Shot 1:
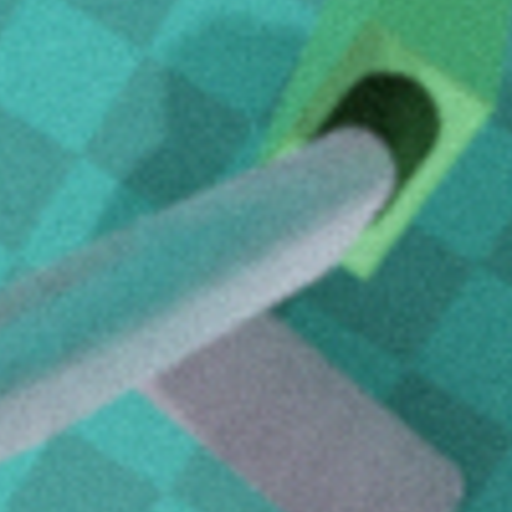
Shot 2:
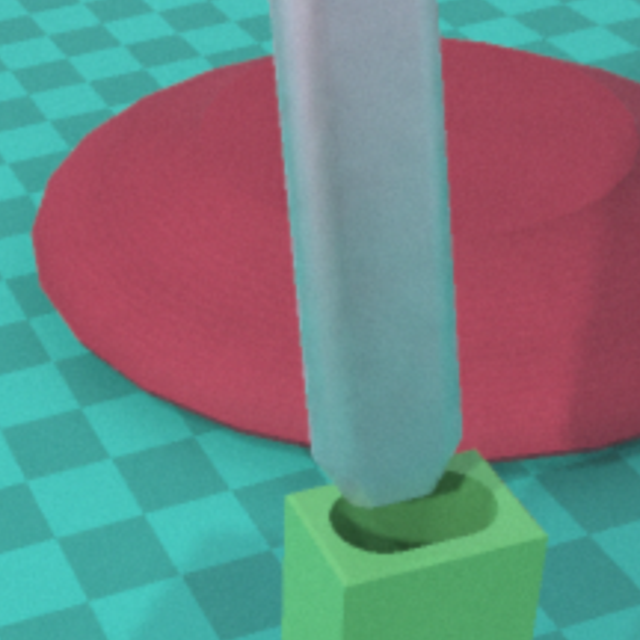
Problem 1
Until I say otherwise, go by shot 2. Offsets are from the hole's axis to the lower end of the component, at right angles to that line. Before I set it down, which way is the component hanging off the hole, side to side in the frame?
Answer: Left
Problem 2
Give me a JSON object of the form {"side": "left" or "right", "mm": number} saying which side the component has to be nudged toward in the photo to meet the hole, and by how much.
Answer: {"side": "right", "mm": 2}
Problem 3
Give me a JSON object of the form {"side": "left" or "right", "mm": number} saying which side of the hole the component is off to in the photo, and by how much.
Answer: {"side": "left", "mm": 2}
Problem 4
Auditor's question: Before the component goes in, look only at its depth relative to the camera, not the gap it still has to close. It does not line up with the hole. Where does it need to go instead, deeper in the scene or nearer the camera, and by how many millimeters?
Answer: Deeper in the scene, 1 mm
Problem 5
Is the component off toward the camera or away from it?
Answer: toward
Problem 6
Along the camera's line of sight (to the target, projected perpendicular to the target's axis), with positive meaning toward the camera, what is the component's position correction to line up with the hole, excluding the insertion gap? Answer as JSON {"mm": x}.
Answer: {"mm": -1}
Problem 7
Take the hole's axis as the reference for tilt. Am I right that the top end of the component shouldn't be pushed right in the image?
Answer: No
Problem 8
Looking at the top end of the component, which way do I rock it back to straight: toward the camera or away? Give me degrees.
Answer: Toward the camera, 13.1°
